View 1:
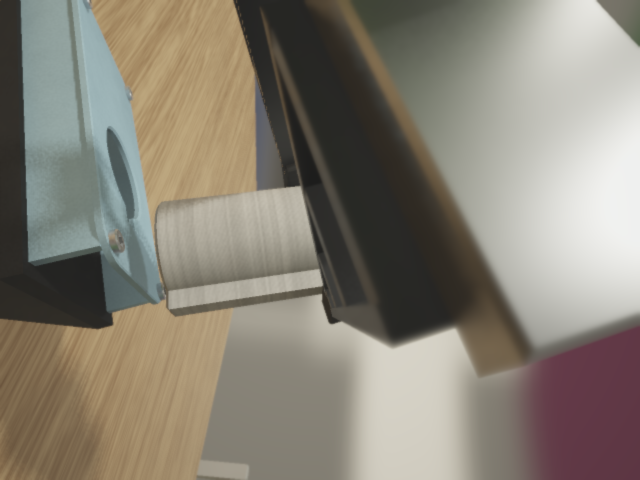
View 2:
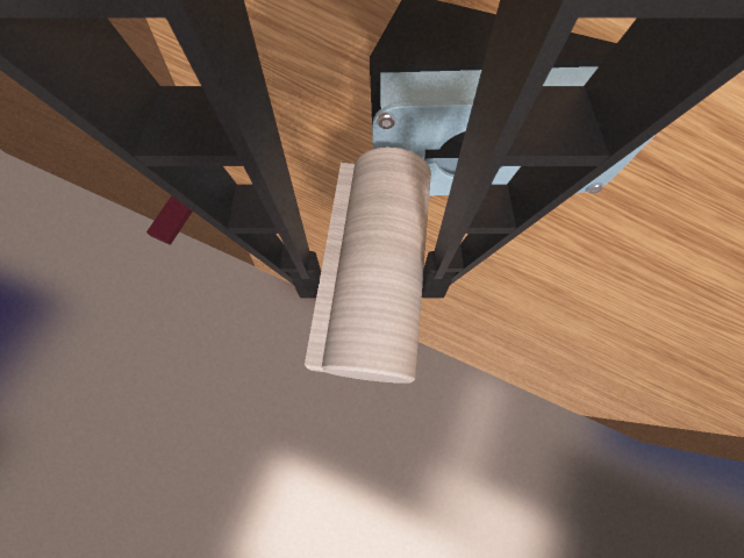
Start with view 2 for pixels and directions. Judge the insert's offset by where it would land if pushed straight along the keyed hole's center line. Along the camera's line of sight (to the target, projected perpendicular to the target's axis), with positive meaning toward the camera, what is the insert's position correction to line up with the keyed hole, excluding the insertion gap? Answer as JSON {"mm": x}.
{"mm": -11.0}
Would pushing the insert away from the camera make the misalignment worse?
No
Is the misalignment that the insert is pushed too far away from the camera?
No
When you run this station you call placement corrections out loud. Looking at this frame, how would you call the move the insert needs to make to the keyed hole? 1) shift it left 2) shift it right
2
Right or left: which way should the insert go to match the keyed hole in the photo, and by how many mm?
Right, 34.4 mm
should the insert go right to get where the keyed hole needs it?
yes
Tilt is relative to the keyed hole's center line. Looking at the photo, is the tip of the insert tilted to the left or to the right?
To the right.
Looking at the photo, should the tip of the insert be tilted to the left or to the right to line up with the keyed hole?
To the left.
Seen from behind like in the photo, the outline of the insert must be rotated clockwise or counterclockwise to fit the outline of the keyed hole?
counterclockwise
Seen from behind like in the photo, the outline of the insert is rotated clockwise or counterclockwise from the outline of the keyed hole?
clockwise
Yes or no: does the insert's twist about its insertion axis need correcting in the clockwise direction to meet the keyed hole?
No
